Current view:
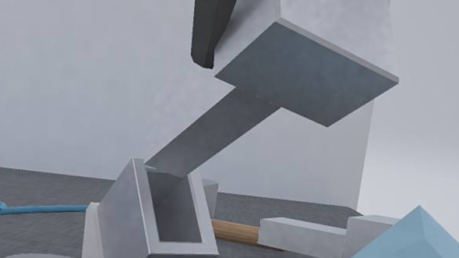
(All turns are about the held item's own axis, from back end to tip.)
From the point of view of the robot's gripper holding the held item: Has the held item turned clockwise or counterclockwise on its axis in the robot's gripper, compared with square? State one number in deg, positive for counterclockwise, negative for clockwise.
-23
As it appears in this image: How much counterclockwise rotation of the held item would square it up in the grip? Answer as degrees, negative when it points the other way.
+23
